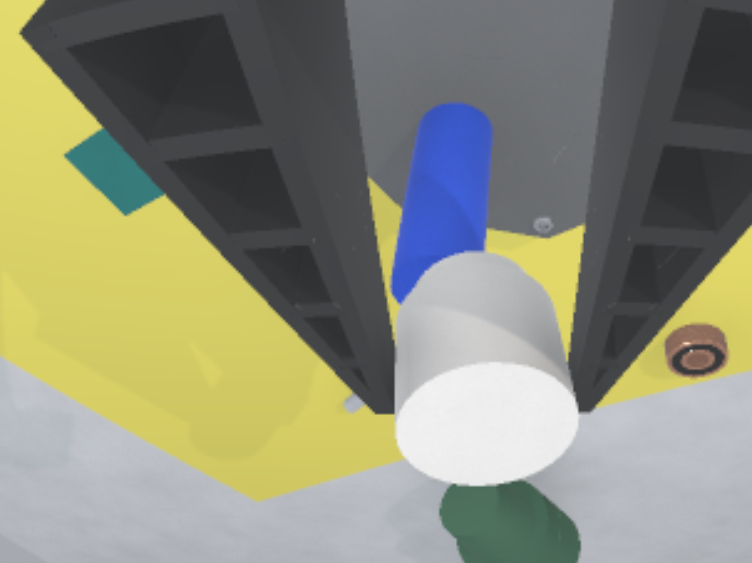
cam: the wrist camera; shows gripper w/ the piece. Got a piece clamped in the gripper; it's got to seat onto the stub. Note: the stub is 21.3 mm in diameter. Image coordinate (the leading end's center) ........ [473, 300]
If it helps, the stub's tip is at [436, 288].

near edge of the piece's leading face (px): [477, 250]
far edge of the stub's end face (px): [434, 317]
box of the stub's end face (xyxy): [390, 255, 482, 317]
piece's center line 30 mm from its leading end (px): [483, 394]
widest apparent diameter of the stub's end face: 92 px
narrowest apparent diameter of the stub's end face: 61 px
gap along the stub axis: 3.0 mm
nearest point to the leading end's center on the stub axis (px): [435, 298]
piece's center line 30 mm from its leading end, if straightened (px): [467, 412]
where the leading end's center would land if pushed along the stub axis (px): [473, 290]
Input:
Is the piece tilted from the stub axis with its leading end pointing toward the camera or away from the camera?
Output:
away
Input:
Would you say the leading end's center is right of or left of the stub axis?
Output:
right
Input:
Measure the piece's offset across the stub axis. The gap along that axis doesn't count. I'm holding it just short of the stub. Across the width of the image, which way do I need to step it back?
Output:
To the left.
